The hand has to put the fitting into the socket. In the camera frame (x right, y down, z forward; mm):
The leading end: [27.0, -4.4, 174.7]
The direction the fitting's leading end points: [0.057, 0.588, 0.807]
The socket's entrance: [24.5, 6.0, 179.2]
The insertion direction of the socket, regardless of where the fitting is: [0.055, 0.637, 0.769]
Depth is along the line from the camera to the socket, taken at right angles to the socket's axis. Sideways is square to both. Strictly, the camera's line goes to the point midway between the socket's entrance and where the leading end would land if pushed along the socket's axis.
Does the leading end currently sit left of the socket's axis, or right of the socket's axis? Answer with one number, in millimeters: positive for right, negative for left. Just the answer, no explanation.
+2

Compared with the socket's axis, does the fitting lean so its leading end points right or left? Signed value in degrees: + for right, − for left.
0

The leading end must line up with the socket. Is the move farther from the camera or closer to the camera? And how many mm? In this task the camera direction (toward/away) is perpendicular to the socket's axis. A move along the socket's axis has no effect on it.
6 mm closer
